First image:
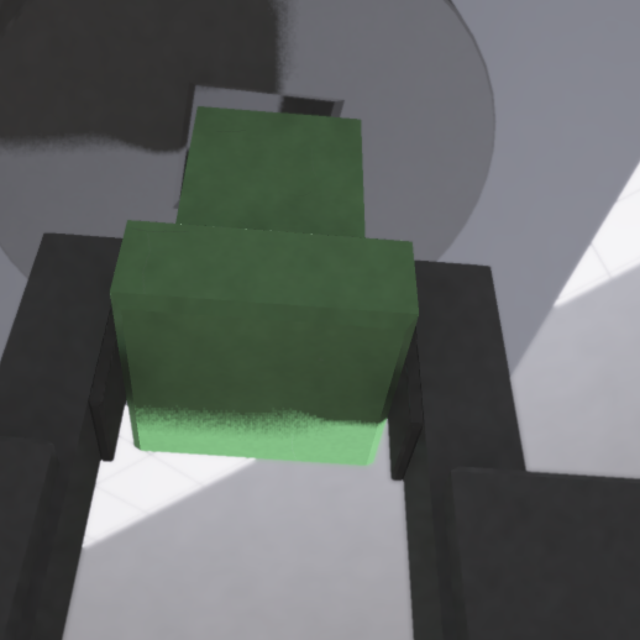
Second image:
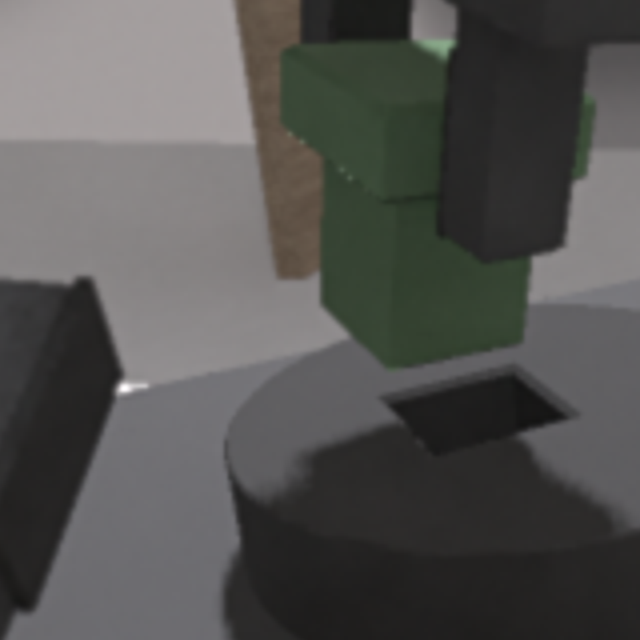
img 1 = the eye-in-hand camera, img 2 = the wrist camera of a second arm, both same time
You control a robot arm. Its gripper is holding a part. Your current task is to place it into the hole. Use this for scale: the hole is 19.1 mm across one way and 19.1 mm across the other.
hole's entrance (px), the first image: x=255, y=156
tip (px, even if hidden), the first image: x=275, y=170
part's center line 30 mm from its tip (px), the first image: x=260, y=370
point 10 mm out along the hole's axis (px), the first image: x=262, y=200
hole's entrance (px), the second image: x=477, y=405
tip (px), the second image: x=419, y=328
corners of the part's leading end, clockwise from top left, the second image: x=326, y=311, x=445, y=291, x=514, y=346, x=389, y=372
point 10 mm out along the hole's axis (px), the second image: x=470, y=336
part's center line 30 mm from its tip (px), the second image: x=435, y=95
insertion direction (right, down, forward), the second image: [0.05, 0.92, 0.38]
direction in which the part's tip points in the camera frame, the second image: [-0.12, 0.88, 0.45]
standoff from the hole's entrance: 12.5 mm
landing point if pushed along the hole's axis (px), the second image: x=429, y=417
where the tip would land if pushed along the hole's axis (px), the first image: x=264, y=115
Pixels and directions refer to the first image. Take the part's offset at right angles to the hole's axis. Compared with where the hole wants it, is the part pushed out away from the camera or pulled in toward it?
Pulled in
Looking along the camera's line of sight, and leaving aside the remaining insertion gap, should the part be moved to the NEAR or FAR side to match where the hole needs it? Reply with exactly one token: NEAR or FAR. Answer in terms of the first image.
FAR
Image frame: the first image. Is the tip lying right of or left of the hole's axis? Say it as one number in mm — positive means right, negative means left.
2.3
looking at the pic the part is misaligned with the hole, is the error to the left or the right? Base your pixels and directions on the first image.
to the right
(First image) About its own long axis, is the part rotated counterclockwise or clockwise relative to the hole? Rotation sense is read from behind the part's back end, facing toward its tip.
counterclockwise
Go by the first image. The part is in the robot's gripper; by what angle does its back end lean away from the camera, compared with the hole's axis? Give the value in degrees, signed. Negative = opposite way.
3
